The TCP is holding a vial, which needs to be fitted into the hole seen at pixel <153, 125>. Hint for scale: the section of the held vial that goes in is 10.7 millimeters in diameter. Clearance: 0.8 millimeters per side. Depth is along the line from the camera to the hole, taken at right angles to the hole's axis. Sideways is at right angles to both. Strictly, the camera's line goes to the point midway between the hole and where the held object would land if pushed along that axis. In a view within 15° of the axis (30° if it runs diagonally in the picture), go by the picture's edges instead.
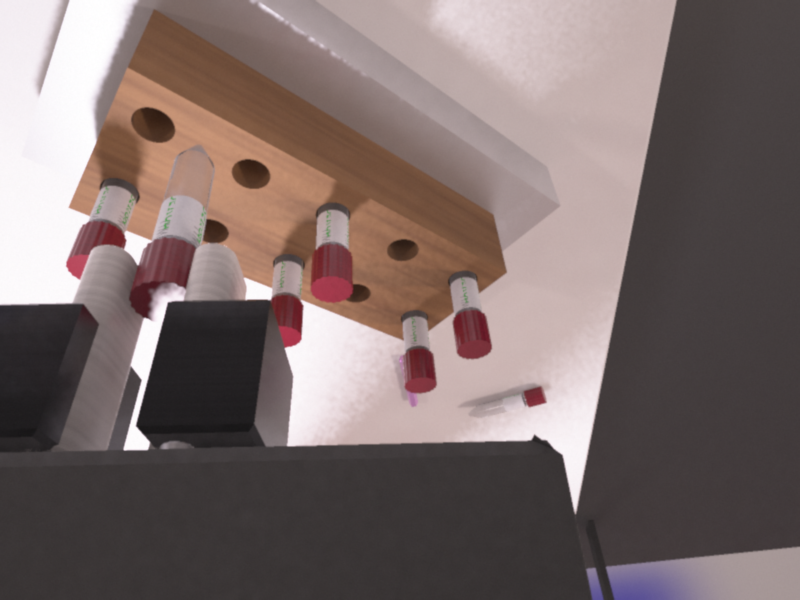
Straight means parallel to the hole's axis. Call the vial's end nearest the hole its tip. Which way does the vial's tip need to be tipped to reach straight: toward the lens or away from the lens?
Toward the lens, by 6°.
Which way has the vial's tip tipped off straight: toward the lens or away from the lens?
Away from the lens, by 6°.
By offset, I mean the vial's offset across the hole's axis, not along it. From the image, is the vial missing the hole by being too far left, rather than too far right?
No
